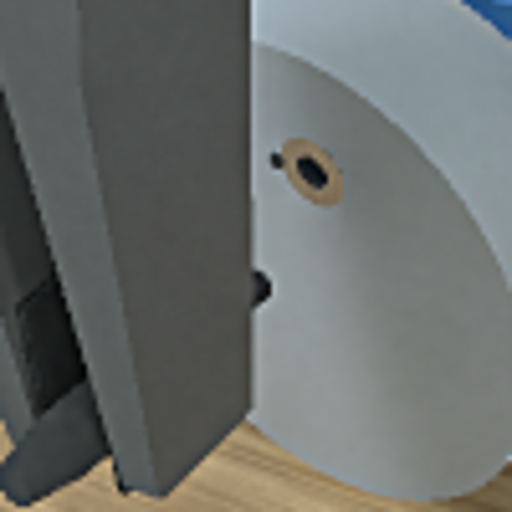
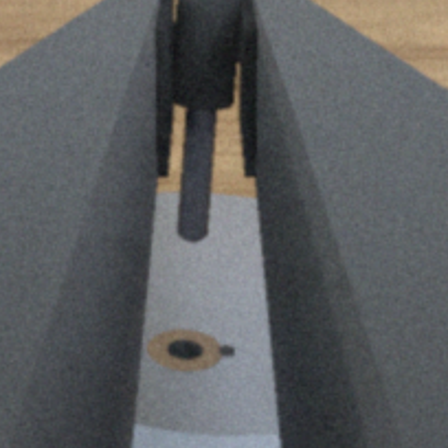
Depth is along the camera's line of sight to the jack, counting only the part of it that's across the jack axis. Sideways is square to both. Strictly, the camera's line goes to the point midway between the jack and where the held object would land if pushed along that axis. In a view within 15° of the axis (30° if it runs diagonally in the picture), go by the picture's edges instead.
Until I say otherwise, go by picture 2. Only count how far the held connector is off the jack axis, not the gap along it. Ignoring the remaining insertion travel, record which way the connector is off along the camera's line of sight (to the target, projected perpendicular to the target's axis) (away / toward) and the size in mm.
Away, 8.2 mm
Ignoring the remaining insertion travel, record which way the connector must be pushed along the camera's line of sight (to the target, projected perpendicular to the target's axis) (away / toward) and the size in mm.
Toward, 8.2 mm
